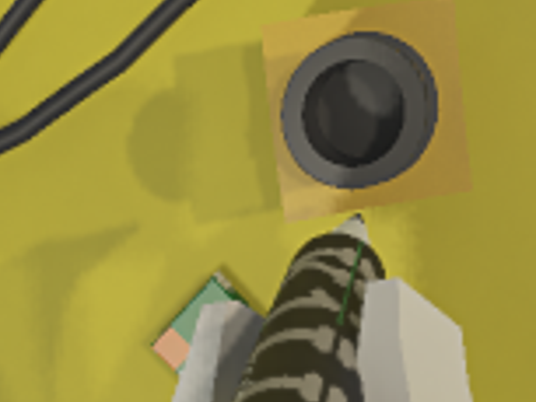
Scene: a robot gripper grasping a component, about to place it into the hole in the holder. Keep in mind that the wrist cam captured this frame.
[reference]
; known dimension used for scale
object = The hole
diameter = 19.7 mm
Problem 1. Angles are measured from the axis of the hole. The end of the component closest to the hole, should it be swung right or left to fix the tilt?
It should be swung left.

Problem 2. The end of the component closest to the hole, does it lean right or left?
It leans right.

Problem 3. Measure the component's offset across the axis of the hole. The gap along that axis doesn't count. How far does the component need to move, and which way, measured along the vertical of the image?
16.5 mm toward the top

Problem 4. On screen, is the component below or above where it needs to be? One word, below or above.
below

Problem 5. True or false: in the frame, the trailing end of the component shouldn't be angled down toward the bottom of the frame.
True

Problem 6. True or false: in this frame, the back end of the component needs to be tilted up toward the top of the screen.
True
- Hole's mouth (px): (353, 113)
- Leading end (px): (358, 216)
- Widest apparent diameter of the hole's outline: 109 px
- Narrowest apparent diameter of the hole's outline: 102 px
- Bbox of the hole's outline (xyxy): [301, 59, 405, 167]
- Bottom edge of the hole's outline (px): (357, 166)

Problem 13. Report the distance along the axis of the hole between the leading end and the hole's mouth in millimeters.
Hard to tell when looking along the axis: roughly 8 to 27 mm. A look from the side would settle it.
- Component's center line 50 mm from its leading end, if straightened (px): (323, 279)
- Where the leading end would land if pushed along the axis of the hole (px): (366, 202)
